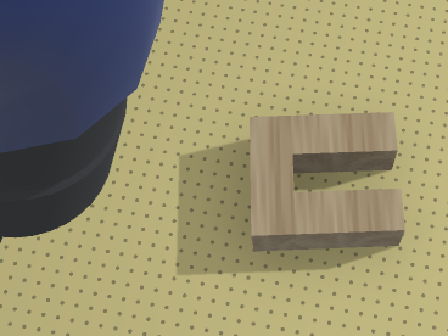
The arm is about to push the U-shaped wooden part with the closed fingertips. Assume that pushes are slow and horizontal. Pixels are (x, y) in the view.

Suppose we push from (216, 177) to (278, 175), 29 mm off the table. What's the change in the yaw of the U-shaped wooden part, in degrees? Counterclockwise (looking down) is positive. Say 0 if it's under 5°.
0
